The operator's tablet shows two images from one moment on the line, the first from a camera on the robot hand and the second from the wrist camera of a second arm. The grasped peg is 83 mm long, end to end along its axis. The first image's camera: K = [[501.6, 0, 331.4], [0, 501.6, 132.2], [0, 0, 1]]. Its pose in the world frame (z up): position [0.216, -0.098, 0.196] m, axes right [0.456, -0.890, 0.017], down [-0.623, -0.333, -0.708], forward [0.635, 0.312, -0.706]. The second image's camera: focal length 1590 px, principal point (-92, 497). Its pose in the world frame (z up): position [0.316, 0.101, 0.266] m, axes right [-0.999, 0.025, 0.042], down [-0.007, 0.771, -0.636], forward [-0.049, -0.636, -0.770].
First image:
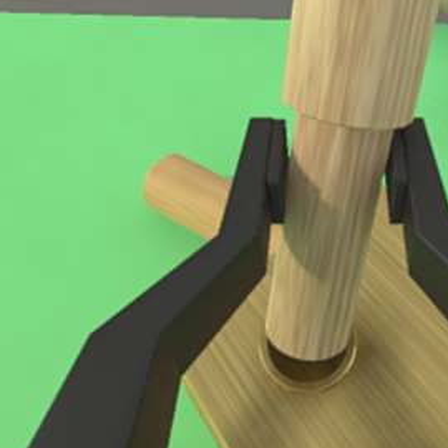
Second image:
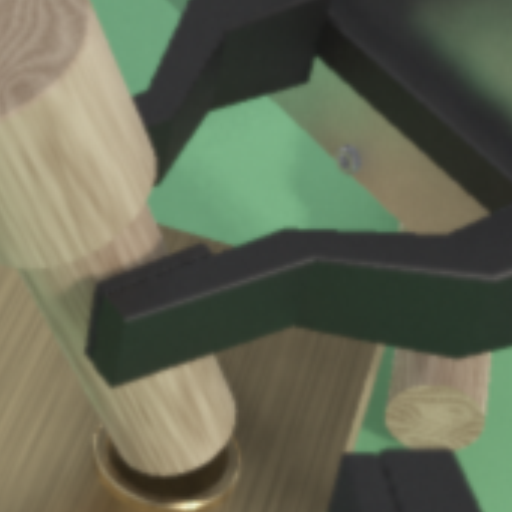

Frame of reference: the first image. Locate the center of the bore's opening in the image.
(307, 339)
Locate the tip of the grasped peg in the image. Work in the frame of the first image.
(307, 328)
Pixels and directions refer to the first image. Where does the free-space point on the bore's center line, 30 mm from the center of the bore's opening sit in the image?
(305, 279)
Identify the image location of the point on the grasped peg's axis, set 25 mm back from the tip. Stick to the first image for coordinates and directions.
(323, 238)
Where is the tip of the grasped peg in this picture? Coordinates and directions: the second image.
(174, 422)
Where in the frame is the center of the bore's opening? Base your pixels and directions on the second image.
(167, 450)
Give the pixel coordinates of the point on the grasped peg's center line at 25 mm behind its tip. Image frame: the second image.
(128, 329)
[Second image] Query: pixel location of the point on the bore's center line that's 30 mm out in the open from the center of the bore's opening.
(200, 318)
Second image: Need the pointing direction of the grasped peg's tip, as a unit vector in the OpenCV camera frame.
[0.40, 0.52, 0.75]
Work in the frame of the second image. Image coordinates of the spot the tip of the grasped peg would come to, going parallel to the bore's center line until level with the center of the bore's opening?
(167, 449)
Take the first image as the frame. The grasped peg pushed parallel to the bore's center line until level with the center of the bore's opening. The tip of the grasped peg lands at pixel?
(308, 339)
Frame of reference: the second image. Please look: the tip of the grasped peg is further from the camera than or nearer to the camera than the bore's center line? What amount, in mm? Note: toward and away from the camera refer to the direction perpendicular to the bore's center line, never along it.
0.0 mm
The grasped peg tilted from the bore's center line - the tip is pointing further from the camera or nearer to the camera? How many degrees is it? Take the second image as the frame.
12° further
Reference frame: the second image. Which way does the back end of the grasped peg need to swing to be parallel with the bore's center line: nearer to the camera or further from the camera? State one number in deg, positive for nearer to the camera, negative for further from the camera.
-12
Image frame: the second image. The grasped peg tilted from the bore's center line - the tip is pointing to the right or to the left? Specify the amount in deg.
24° right
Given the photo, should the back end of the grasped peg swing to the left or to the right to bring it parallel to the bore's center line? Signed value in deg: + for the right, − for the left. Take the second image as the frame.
24
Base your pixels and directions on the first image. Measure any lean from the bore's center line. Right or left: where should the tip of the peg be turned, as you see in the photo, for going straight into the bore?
right
